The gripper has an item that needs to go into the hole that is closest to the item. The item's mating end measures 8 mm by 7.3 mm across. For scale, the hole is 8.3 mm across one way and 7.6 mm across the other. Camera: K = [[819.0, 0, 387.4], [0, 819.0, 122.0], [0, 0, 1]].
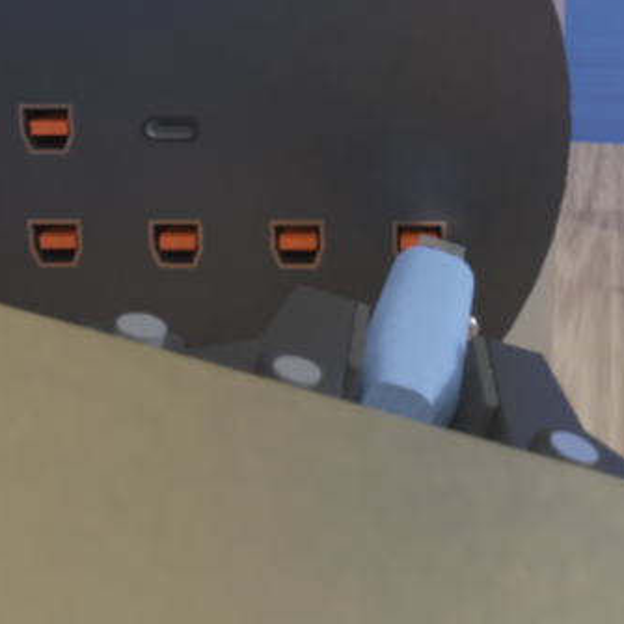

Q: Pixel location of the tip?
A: (437, 259)

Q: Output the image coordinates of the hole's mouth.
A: (419, 245)

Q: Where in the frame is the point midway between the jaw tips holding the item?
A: (406, 365)

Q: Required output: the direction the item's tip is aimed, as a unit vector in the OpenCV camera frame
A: [0.15, -0.18, 0.97]

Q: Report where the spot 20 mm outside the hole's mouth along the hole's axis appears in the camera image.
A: (421, 285)

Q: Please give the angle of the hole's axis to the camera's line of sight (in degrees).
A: 19 degrees

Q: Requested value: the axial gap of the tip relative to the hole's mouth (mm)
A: 3.4 mm

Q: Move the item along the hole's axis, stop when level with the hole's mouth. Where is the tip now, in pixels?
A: (436, 252)

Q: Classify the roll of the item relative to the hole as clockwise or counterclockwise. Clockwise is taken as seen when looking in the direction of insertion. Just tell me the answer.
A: clockwise

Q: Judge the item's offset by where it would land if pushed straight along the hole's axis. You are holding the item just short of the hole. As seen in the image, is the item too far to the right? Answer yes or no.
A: Yes

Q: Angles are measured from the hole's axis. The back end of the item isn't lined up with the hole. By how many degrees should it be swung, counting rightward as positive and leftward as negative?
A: +7°

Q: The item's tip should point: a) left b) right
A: a

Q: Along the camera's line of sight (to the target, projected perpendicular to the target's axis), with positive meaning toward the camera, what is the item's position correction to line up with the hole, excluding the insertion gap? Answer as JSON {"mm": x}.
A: {"mm": 1.7}
